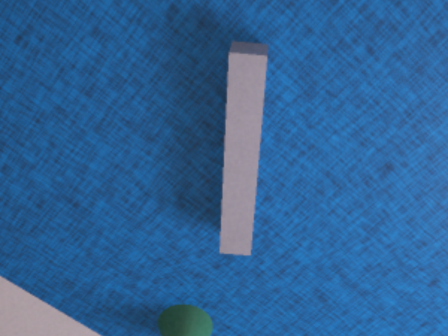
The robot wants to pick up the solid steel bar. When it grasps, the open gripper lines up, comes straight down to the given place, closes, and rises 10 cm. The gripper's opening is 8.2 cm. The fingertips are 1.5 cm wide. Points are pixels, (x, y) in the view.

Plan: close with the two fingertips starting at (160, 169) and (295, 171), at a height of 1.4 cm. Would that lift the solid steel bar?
Yes.
